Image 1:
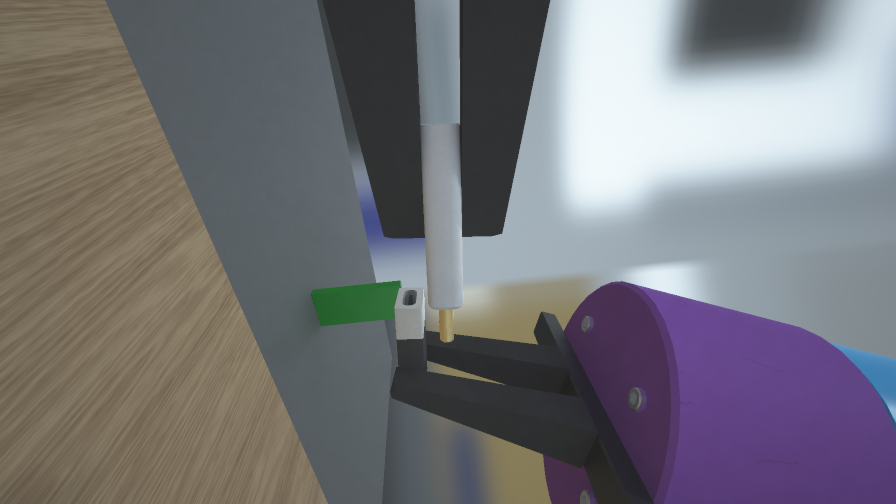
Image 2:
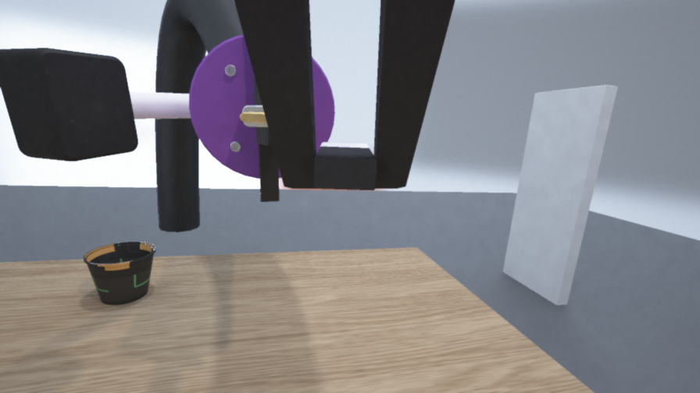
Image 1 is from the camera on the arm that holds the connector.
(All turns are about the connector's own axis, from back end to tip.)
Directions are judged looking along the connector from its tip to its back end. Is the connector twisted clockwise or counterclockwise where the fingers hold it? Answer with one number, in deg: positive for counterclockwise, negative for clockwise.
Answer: 0
